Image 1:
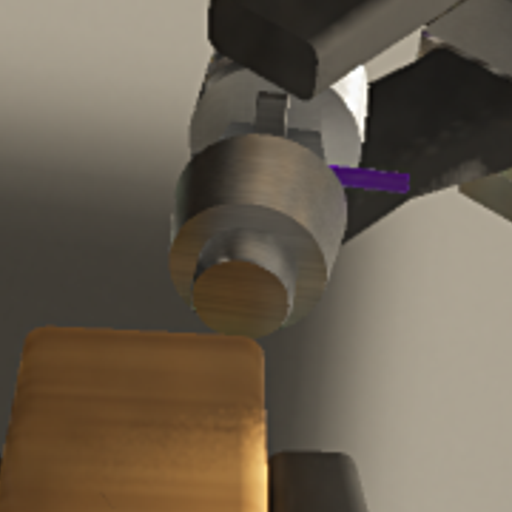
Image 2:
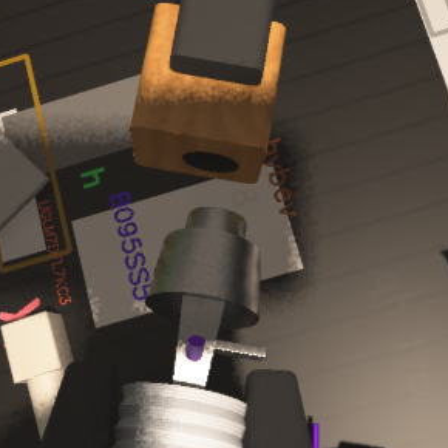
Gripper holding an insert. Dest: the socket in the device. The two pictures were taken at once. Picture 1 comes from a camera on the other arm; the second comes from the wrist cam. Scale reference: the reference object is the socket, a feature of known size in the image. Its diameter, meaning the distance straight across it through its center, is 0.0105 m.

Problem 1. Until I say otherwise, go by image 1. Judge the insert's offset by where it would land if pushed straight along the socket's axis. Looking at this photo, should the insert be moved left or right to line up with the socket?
It should be moved left.

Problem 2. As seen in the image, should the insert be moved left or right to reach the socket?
Left

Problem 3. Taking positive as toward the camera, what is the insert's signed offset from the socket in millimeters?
+3 mm

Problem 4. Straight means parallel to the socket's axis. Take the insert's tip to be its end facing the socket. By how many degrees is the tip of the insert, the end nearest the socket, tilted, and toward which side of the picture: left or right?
8° to the left
